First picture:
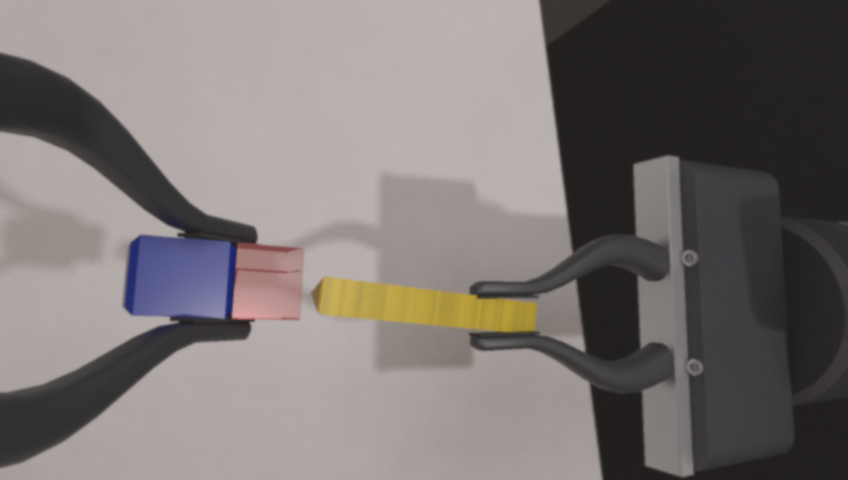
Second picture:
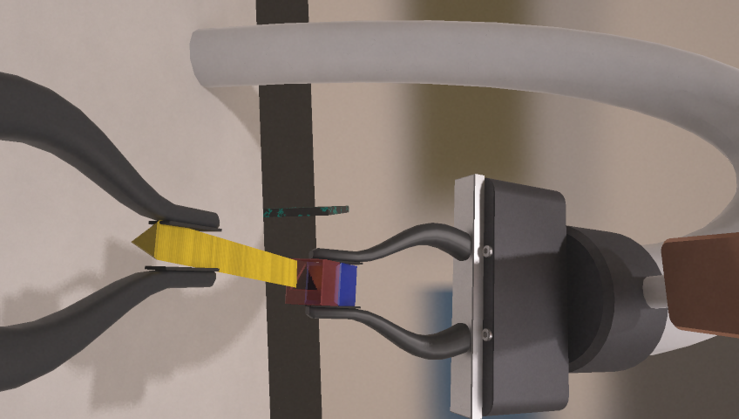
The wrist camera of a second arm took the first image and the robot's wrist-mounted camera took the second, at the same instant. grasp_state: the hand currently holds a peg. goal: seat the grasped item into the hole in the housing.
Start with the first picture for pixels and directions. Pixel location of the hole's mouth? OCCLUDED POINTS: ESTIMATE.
(293, 284)
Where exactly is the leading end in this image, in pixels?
(316, 294)
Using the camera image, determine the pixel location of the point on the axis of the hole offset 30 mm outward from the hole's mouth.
(409, 291)
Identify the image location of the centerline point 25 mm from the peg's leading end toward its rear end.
(408, 304)
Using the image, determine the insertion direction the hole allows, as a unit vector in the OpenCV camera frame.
[-0.88, -0.09, -0.47]
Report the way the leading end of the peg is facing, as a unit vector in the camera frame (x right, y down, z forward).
[-0.86, -0.15, -0.49]
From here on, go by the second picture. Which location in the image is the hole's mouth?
(304, 281)
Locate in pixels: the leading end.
(290, 274)
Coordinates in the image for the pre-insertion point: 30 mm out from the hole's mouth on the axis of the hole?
(259, 276)
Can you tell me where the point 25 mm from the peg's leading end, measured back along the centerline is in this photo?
(249, 264)
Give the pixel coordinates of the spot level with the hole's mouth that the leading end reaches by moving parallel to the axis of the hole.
(298, 275)
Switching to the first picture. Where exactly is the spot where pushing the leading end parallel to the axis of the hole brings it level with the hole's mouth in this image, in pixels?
(290, 293)
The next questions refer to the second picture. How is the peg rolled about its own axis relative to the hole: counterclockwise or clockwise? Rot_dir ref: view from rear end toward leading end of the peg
Clockwise
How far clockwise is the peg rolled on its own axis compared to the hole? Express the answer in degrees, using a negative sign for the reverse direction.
26
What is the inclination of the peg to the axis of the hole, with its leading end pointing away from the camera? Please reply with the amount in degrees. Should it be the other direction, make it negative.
-2
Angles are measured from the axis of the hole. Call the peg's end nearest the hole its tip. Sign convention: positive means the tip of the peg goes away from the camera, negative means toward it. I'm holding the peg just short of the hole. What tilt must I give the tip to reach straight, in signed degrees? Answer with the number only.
2
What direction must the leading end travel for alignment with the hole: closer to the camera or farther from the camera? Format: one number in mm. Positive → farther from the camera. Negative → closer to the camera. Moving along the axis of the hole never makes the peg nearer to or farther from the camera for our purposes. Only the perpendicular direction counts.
-2.3
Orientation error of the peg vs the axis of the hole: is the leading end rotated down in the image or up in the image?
Down
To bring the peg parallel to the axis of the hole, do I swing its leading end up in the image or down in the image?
Up
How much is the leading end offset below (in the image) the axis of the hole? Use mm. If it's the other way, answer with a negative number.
-1.7
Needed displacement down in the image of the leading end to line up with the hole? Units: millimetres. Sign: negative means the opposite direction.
1.7
